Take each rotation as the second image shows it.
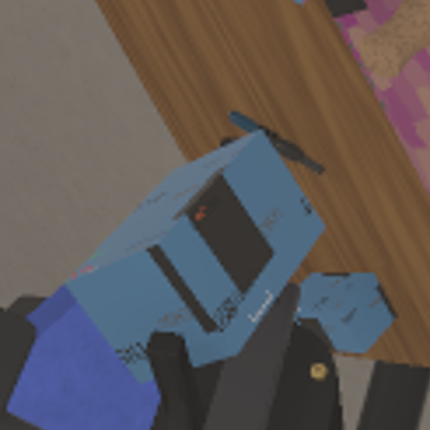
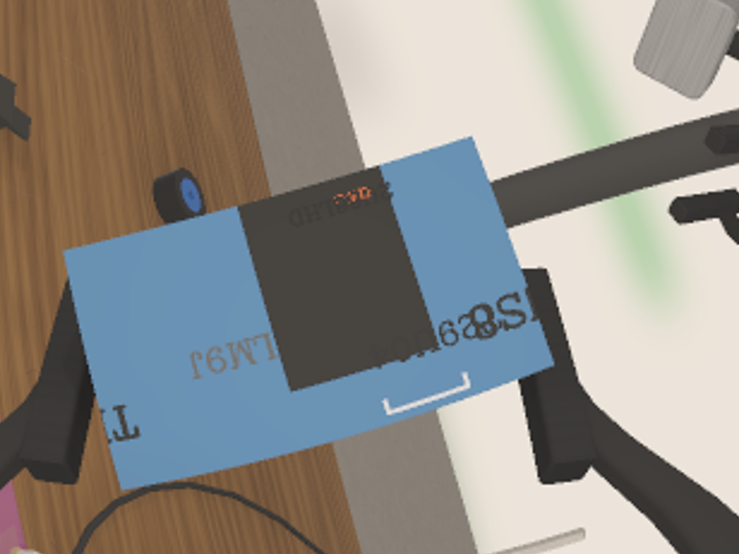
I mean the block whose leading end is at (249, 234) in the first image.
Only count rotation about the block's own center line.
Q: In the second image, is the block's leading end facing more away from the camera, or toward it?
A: away
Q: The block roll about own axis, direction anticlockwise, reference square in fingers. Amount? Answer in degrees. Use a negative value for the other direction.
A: 16.4
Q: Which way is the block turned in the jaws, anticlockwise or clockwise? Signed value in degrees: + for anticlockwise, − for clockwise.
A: 16.4
